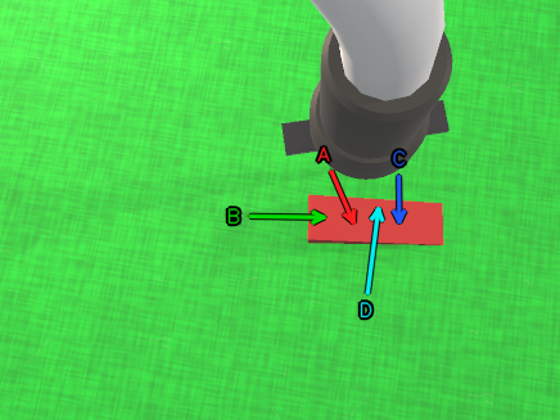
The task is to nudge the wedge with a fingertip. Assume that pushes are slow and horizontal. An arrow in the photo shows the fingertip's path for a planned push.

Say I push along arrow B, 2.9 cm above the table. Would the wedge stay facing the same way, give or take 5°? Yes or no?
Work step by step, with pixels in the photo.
The push goes from [250, 216] to [323, 217].
In the photo, it goes mostly right.
The center of mass is at [357, 221].
The push's line passes through the center of mass.
Pushing right, through the center of mass, slides it with almost no turn.
Answer: Yes
